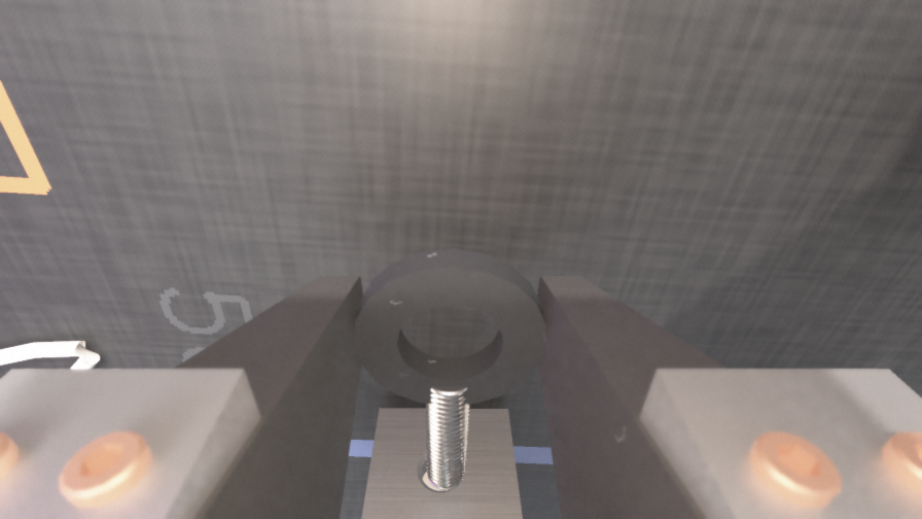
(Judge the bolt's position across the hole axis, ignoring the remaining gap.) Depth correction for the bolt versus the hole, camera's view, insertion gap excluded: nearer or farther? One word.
farther
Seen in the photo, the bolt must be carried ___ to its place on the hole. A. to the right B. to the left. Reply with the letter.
B
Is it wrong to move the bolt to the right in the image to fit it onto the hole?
Yes
